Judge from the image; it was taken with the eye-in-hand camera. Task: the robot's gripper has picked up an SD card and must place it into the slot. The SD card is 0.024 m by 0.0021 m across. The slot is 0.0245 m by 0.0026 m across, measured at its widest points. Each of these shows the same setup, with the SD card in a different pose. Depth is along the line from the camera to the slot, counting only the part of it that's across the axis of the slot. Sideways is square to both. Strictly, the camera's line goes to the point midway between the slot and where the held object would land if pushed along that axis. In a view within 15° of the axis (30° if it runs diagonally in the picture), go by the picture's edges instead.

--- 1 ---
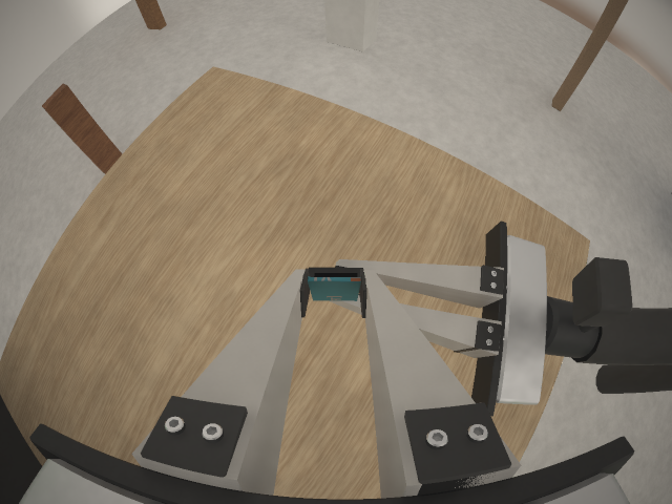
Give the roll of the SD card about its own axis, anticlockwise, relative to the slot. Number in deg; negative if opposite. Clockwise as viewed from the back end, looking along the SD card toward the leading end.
-1

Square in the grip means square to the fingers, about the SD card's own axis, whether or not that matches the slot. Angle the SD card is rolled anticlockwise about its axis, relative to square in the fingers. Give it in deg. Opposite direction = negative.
0
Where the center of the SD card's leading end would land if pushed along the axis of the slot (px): (335, 300)

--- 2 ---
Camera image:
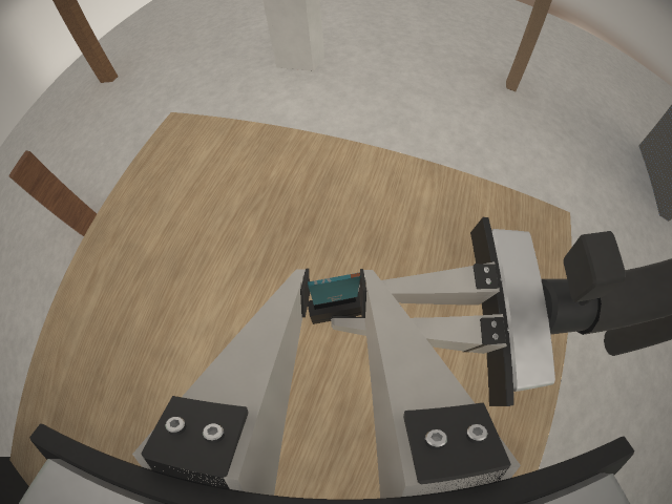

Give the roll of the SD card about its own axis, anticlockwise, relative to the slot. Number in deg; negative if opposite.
0

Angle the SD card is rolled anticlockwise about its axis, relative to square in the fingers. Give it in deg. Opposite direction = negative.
+12
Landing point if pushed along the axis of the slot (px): (335, 303)

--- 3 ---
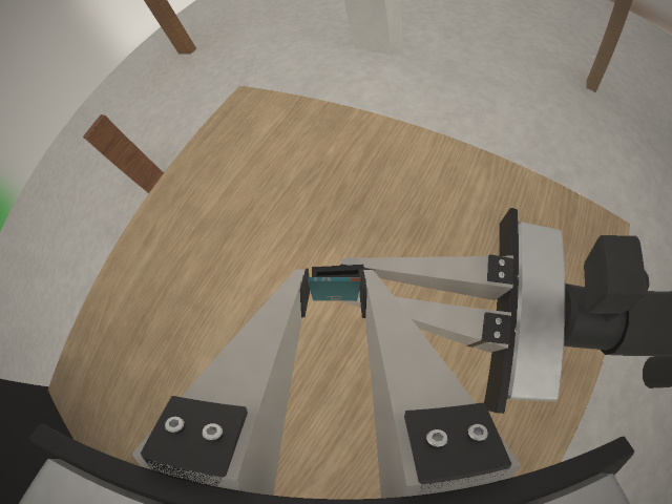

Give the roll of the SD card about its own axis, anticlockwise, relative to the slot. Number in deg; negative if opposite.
0

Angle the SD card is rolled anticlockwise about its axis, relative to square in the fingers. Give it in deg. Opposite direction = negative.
0
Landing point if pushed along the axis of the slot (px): (338, 303)

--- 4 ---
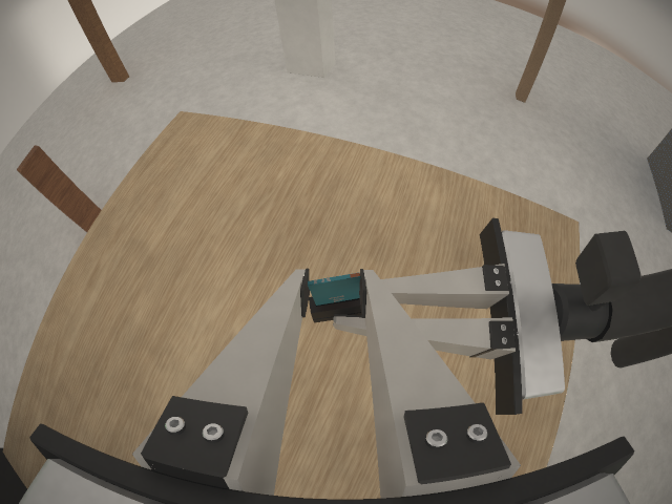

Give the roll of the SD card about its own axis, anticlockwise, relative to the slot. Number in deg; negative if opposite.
0

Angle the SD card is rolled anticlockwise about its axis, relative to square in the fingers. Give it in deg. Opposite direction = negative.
+10
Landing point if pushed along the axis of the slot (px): (337, 300)

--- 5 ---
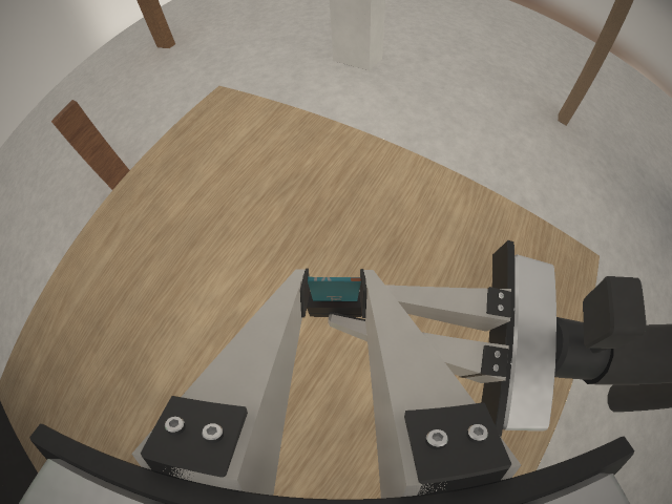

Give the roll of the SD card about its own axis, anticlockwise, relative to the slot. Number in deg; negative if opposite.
0

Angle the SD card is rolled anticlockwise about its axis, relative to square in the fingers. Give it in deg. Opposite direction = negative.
0
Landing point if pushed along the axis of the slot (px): (335, 299)

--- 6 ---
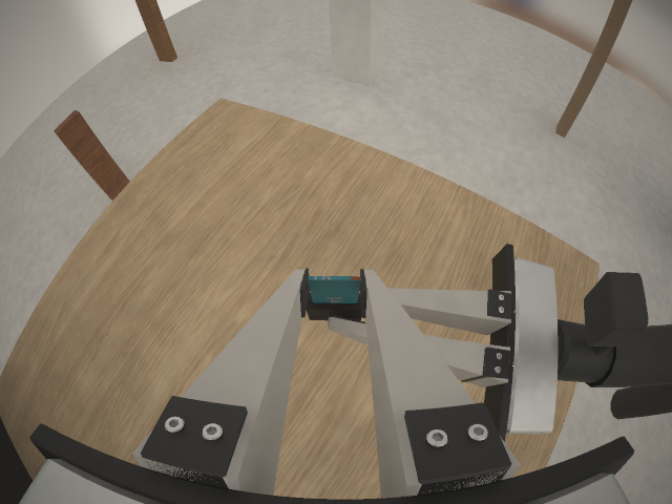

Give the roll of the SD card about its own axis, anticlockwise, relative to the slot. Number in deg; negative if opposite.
0

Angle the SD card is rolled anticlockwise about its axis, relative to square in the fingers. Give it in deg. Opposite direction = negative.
0
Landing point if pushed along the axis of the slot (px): (335, 301)

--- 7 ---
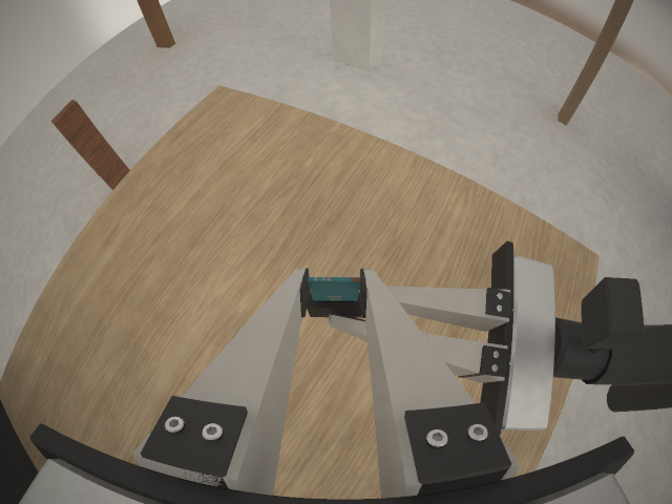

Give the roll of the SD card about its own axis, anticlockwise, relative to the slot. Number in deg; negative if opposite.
0

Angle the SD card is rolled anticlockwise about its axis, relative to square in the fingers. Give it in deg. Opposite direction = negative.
0
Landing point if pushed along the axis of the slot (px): (335, 300)

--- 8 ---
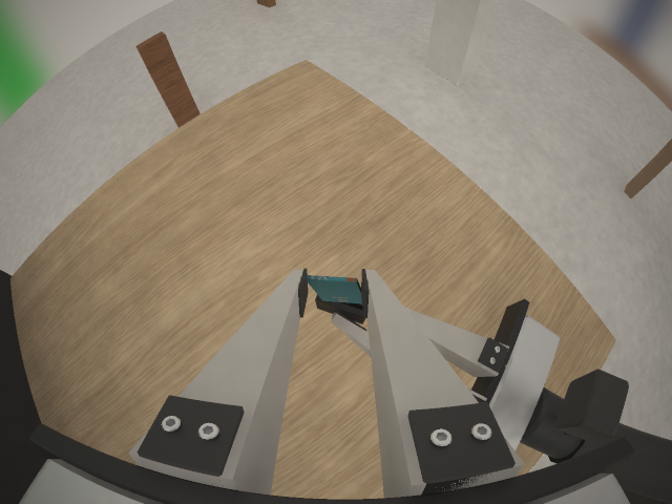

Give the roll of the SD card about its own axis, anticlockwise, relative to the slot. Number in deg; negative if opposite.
+12

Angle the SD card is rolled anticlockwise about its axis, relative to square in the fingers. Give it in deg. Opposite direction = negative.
-8
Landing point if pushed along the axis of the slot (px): (343, 305)
